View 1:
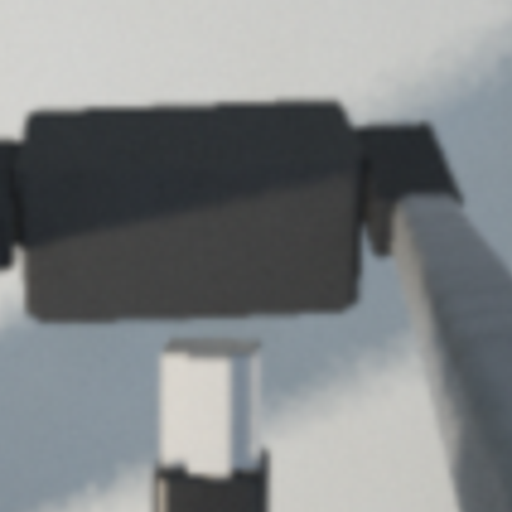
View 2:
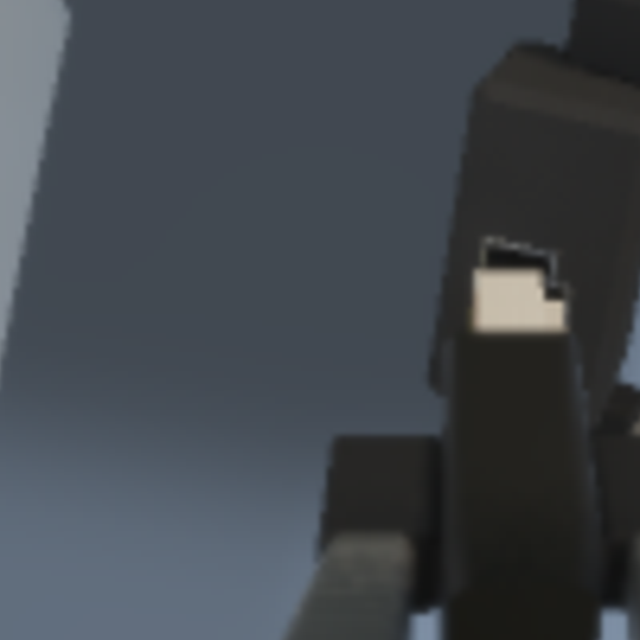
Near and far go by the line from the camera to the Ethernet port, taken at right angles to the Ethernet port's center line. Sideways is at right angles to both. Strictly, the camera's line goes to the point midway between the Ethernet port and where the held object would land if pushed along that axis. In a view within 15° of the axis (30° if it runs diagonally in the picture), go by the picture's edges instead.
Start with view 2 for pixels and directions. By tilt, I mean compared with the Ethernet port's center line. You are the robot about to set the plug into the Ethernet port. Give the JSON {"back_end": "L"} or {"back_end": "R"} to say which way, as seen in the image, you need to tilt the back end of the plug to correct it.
{"back_end": "L"}
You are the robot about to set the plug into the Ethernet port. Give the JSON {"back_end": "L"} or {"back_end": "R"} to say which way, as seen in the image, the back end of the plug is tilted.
{"back_end": "R"}
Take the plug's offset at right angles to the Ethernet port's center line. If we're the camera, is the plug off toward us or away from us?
toward us
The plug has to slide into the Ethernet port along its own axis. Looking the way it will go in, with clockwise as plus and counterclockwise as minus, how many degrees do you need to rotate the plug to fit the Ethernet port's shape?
+9°
